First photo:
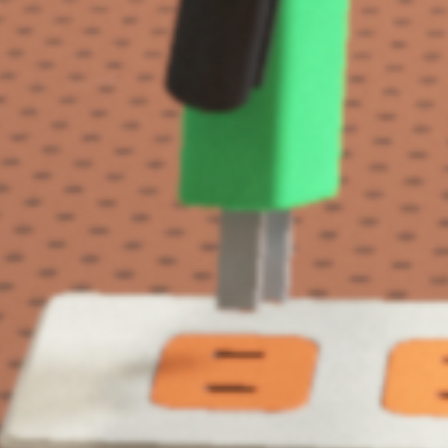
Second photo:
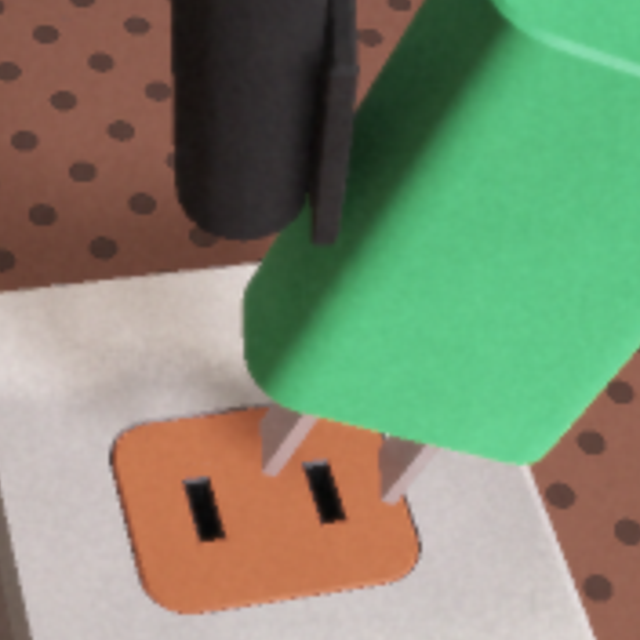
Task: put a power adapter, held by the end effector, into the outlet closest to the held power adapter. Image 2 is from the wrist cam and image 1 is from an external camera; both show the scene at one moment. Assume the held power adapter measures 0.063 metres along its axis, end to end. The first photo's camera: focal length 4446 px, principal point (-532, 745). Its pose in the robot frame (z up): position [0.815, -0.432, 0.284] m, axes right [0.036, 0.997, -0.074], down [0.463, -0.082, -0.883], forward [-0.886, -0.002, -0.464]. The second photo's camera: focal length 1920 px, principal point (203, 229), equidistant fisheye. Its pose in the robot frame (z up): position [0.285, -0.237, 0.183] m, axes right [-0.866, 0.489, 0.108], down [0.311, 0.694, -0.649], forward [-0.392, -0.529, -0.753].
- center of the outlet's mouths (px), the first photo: (234, 371)
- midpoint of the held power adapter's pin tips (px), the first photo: (251, 307)
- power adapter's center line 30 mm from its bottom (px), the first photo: (262, 103)
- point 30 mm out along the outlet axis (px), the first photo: (235, 180)
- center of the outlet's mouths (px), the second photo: (264, 500)
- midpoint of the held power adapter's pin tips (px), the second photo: (326, 465)
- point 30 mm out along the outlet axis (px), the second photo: (309, 318)
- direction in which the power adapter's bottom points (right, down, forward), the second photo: [-0.37, 0.64, 0.68]
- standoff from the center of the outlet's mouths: 8.3 mm
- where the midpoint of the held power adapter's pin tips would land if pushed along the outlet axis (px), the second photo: (313, 510)
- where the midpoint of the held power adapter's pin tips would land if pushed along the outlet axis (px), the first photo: (251, 359)
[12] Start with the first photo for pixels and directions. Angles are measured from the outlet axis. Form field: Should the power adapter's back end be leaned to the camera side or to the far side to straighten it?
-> The back end should be leaned 15.5° to the camera side.
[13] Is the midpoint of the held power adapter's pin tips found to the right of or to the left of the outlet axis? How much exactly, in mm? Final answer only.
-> right, 2.4 mm
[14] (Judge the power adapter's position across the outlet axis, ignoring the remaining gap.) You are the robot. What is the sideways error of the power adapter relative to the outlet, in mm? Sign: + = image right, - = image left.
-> +2.4 mm
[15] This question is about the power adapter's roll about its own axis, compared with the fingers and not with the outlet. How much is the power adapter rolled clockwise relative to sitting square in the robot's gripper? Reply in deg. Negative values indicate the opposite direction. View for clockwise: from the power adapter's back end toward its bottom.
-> 0.3
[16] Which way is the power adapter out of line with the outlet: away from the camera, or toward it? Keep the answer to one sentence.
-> It is out of line away from the camera.
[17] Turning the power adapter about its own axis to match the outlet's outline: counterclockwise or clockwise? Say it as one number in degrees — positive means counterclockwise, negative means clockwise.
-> 14.3
